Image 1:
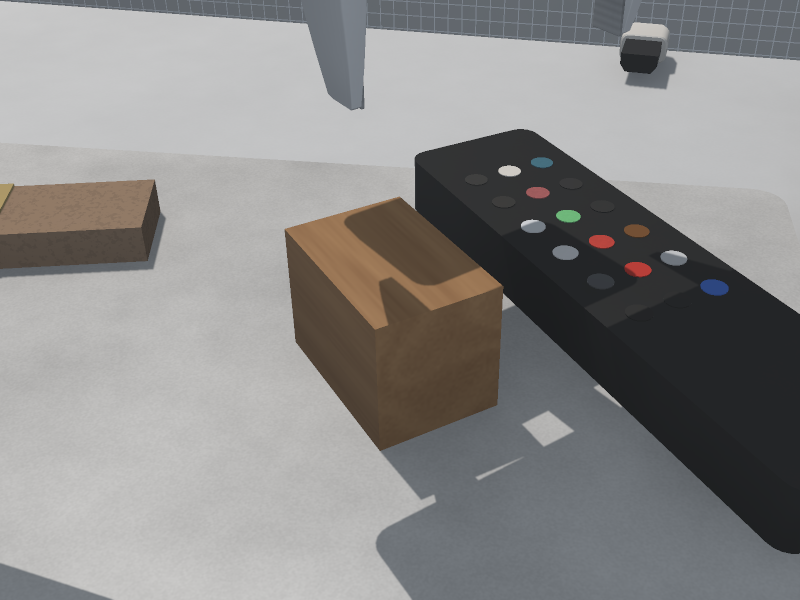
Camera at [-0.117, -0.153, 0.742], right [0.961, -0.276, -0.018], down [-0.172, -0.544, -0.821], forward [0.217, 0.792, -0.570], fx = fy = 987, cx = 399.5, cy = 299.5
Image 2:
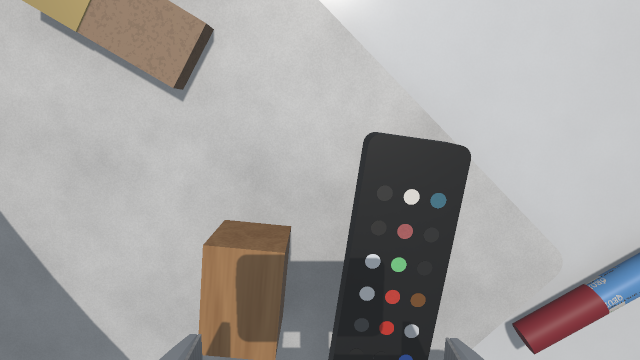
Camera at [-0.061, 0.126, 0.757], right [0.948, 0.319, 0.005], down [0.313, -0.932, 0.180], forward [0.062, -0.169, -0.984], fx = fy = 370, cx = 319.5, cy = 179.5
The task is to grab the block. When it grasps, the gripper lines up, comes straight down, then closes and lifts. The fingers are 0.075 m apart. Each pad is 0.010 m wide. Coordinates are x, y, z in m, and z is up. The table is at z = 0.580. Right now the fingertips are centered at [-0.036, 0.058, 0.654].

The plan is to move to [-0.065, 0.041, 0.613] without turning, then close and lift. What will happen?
It's held firmly, and lifts cleanly.

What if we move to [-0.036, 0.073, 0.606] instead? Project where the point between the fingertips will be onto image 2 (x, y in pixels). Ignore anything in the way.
[333, 248]

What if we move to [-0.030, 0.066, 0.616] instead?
[343, 278]

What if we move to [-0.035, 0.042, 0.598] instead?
[312, 304]

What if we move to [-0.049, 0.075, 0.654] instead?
[300, 289]

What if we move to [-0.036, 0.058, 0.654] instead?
[324, 349]
